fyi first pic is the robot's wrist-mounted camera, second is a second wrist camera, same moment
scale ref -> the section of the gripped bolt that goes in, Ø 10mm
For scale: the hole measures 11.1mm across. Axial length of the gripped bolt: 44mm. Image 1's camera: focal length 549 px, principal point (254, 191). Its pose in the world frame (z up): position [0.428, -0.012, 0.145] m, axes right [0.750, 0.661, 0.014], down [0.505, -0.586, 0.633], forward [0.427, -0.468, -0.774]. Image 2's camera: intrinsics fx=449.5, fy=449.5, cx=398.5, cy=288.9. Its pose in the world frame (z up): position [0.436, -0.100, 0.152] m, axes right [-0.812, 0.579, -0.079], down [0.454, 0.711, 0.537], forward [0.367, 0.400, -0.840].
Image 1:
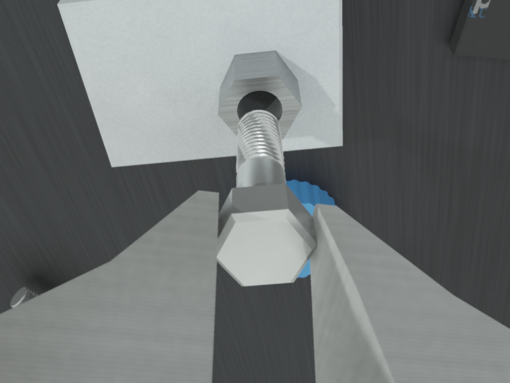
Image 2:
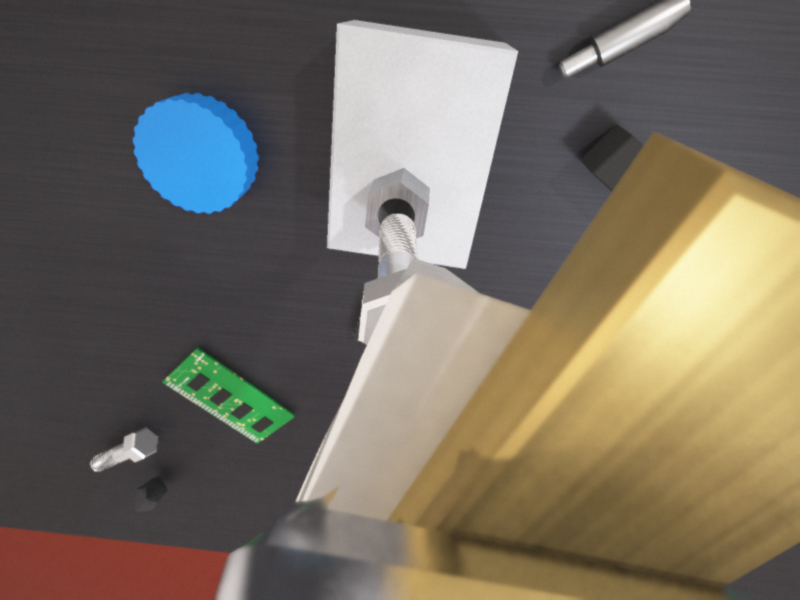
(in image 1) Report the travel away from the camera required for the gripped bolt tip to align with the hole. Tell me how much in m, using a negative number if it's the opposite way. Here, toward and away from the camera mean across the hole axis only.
0.0011
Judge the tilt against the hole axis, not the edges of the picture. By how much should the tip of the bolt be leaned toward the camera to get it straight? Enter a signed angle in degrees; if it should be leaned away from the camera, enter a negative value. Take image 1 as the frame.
5.5°
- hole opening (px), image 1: (259, 110)
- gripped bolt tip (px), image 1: (258, 128)
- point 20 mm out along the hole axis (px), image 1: (261, 158)
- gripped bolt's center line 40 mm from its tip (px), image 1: (263, 237)
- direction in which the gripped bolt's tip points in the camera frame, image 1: [-0.01, -0.56, 0.83]
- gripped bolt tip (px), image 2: (397, 229)
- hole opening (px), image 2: (396, 216)
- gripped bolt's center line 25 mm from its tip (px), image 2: (398, 277)
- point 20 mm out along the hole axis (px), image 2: (389, 247)
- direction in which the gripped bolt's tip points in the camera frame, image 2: [-0.01, -0.56, 0.83]
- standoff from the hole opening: 0.0095 m
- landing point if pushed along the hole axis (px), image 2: (400, 215)
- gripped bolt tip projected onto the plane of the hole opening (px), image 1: (258, 107)
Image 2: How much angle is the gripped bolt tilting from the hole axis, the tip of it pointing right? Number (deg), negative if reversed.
-5.5
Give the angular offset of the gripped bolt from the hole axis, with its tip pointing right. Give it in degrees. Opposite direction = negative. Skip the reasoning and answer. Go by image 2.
-5.5
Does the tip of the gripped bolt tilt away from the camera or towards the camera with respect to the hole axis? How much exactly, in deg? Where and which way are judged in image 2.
towards, 0.2°
